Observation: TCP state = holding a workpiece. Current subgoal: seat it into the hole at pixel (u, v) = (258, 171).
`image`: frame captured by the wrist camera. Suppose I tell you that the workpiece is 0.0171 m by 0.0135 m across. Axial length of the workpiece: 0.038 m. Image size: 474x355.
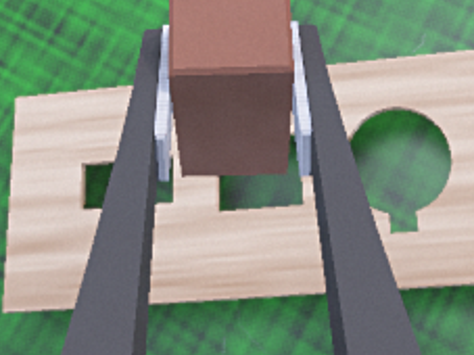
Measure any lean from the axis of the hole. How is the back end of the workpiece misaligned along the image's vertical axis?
Tilted up

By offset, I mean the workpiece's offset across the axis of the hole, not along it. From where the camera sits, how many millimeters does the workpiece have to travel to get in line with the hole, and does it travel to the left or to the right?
13.7 mm, to the left

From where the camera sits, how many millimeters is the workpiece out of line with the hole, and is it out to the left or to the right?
13.7 mm, to the right

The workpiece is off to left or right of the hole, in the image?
Right

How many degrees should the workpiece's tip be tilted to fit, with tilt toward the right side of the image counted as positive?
13°

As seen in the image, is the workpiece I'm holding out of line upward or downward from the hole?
downward

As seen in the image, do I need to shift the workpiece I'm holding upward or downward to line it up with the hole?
upward
